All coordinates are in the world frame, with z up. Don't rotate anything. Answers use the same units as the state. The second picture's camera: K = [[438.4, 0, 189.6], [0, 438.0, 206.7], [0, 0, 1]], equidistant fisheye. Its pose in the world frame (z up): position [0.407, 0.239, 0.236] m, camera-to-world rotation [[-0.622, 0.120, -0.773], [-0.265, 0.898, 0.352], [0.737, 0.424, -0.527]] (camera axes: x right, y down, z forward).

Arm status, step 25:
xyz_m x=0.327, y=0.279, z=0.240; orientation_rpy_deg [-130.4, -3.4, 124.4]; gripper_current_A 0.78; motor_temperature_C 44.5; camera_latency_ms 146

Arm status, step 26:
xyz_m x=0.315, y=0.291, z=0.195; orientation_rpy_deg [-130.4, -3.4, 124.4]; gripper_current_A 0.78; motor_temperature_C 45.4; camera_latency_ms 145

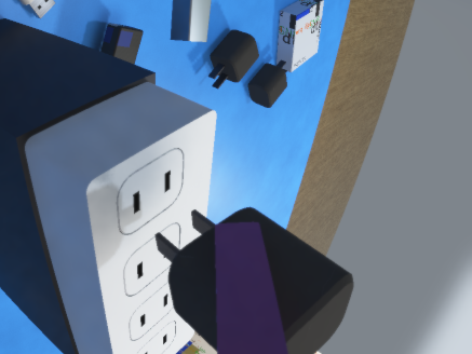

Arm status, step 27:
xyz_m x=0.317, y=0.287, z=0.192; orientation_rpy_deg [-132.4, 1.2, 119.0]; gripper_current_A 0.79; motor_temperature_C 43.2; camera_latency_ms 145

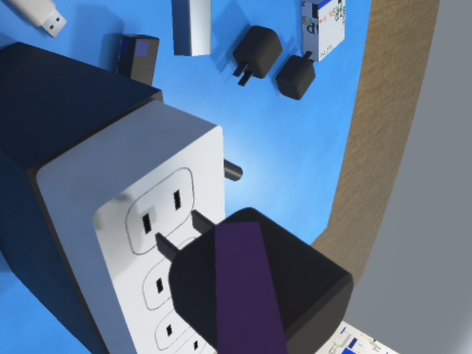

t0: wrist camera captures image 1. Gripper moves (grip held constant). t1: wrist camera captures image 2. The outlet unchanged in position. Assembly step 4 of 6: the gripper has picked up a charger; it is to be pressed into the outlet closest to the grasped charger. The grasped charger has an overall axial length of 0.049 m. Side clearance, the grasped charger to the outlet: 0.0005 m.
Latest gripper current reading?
0.79 A
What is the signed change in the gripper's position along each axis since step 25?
x=-0.010, y=0.008, z=-0.048
